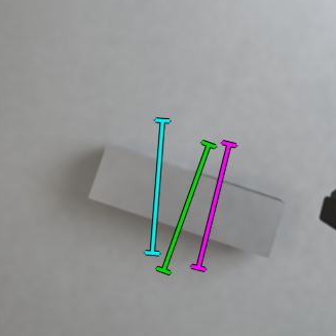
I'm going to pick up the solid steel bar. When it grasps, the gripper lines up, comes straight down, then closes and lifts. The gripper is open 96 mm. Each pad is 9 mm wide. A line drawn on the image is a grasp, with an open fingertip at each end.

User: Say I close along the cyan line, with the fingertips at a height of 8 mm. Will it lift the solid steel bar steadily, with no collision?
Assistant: No.
